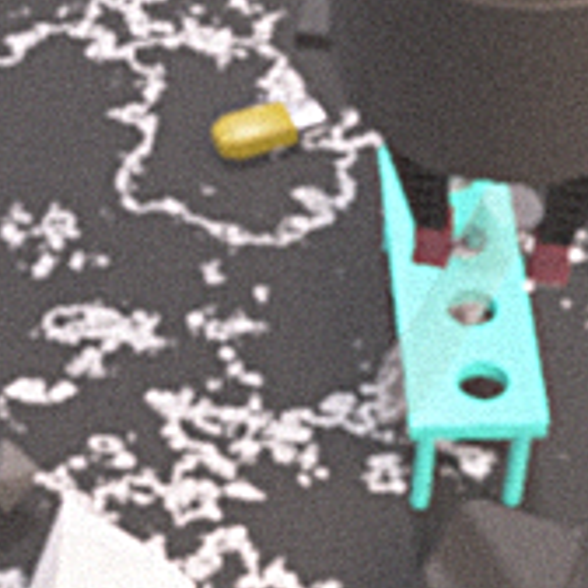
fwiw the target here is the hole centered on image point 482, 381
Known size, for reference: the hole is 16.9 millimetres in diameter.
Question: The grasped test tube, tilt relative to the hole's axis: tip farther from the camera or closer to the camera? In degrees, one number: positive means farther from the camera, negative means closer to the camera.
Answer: 2
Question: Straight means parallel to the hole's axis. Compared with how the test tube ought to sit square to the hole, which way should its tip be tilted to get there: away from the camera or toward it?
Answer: Toward it
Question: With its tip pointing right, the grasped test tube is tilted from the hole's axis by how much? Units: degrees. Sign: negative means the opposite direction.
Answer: -17
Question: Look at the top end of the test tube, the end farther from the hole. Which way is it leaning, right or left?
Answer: Right
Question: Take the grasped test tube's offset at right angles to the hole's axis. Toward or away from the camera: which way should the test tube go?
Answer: Away from the camera
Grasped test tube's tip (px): (384, 418)
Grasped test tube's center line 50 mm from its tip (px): (446, 315)
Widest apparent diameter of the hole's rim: 57 px
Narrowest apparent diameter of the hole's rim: 41 px
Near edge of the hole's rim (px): (480, 401)
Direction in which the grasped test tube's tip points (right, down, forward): [-0.21, 0.51, 0.83]
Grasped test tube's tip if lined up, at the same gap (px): (483, 374)
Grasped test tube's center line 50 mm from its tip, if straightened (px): (394, 299)
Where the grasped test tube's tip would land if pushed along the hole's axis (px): (384, 425)
